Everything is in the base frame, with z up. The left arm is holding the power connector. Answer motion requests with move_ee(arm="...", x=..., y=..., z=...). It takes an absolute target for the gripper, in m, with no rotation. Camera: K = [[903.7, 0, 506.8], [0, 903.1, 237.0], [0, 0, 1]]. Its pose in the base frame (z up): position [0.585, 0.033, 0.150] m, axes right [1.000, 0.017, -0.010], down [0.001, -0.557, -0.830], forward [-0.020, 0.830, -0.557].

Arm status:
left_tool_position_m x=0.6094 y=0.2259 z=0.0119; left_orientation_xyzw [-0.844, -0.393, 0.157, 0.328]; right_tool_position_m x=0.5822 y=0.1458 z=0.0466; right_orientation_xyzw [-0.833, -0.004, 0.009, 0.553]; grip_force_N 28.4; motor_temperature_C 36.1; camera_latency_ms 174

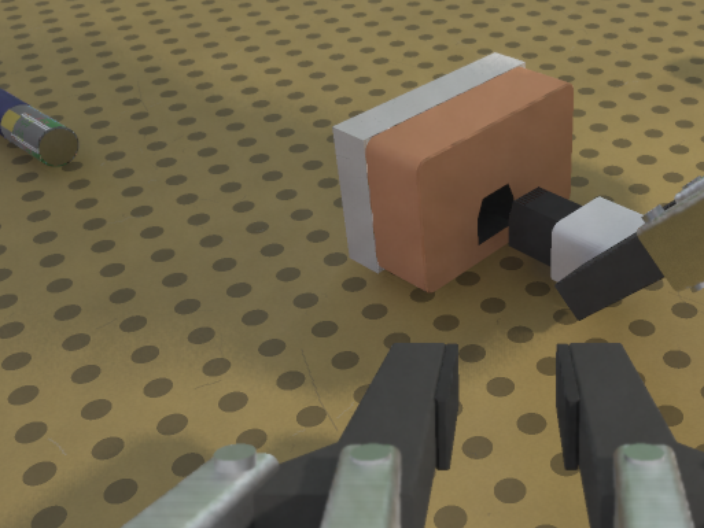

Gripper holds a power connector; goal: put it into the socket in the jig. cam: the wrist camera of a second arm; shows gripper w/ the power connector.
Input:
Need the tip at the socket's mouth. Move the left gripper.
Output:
move_ee(arm="left", x=0.6011, y=0.2270, z=0.0117)

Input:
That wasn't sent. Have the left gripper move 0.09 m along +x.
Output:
move_ee(arm="left", x=0.6994, y=0.2259, z=0.0119)

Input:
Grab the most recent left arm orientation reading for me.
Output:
[-0.844, -0.393, 0.157, 0.328]
